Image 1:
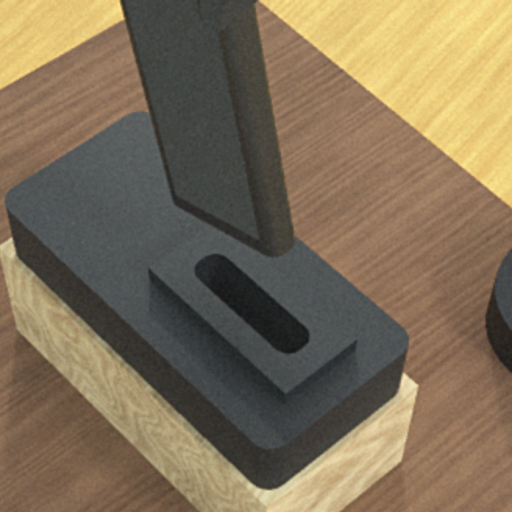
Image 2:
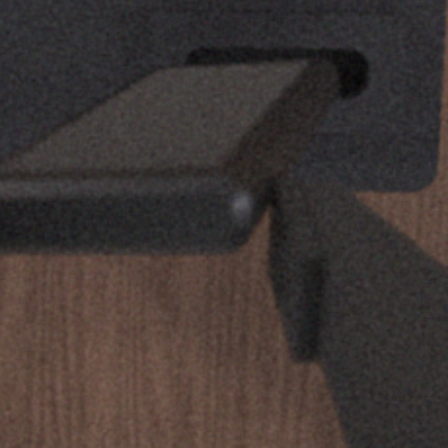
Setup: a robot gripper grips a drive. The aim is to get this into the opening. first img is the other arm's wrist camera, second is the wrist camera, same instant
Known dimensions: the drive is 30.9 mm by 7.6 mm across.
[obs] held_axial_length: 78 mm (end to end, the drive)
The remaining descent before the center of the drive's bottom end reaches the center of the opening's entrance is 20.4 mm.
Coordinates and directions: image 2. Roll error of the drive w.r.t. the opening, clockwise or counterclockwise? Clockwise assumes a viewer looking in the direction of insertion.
counterclockwise
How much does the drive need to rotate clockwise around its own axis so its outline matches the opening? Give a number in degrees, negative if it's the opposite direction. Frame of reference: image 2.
+6
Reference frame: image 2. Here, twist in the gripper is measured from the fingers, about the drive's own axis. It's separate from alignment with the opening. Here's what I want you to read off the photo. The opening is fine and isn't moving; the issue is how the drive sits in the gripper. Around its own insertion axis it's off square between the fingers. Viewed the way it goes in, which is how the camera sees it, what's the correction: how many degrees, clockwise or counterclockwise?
6 degrees clockwise
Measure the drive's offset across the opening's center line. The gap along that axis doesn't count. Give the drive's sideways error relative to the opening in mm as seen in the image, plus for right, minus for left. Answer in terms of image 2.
-6.1 mm
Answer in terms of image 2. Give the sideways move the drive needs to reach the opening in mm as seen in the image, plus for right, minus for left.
+6.1 mm
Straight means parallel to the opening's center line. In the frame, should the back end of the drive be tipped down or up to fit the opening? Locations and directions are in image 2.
up
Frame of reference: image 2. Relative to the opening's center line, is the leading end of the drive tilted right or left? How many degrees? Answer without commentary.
11° right
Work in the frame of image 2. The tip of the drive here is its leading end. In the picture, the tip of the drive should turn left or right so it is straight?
left
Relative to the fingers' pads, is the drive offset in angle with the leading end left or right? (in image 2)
right
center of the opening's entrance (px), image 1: [251, 302]
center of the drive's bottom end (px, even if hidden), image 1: [233, 224]
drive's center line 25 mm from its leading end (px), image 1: [212, 129]
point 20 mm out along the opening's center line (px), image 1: [252, 243]
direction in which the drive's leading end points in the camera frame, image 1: [0.16, 0.58, 0.80]
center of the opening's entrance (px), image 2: [275, 72]
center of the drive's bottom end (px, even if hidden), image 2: [241, 84]
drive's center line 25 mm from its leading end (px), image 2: [207, 114]
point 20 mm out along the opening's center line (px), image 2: [280, 86]
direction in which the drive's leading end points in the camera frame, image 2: [0.29, -0.20, 0.94]
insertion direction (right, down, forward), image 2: [0.10, -0.15, 0.98]
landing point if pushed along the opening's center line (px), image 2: [240, 70]
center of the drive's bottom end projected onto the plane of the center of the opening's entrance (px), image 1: [233, 285]
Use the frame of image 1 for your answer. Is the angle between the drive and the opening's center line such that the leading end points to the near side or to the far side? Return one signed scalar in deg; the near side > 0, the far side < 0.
+6
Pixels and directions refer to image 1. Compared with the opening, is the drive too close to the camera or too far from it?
Too far
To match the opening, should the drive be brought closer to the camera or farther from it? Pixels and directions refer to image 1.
Closer
